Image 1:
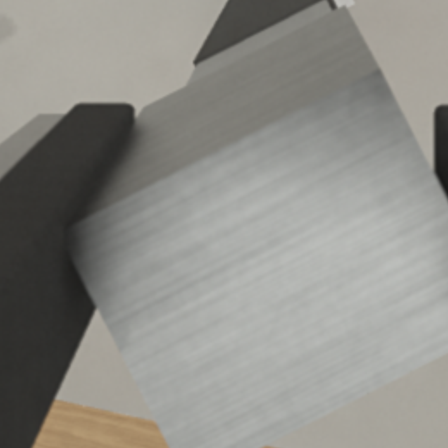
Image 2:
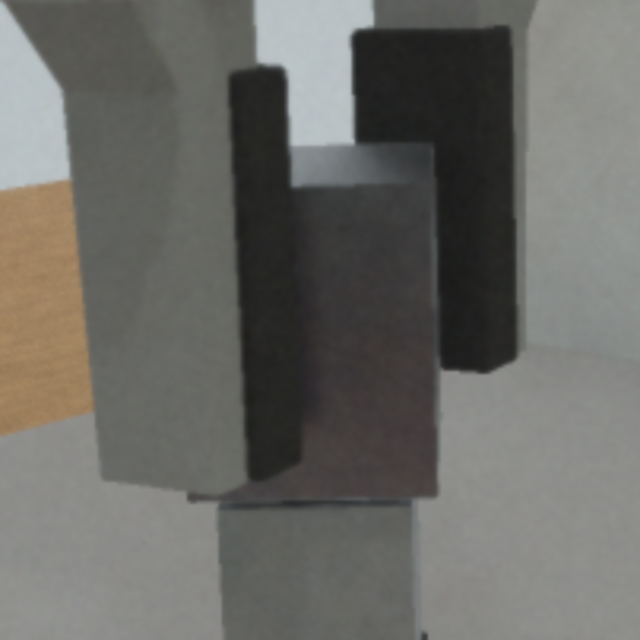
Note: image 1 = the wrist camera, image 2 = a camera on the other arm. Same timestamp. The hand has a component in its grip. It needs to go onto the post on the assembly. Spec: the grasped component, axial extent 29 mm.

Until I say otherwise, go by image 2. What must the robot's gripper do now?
It's lined up and straight, so slide it straight on.
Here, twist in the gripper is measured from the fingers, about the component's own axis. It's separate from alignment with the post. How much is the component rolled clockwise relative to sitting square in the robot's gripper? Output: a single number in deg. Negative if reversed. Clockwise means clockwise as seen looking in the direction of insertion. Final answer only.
-27
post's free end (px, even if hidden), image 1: (286, 128)
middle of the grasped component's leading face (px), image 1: (284, 134)
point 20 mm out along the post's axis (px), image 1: (286, 207)
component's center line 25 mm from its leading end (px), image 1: (284, 248)
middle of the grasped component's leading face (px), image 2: (322, 458)
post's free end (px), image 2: (321, 472)
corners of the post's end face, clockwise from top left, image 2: (242, 442), (416, 438), (411, 506), (216, 510)
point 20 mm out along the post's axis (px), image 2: (313, 271)
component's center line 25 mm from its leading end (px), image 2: (312, 204)
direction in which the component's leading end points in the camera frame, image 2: [0.04, 0.98, 0.22]
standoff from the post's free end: 0.14 cm
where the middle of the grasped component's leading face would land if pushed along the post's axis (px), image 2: (322, 473)
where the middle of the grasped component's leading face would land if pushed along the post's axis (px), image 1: (284, 130)
